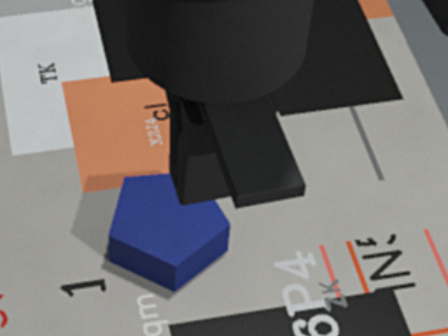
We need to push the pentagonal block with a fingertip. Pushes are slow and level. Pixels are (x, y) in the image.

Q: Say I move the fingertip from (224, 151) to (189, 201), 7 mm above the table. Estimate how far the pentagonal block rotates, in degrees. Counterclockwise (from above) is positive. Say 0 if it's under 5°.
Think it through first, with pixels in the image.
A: In the image, it goes mostly down.
The center of mass is at (166, 227). Projected to the push's height, it's at (166, 232).
The push's line passes through the center of mass.
Pushing down, through the center of mass, slides it with almost no turn.
Answer: 0
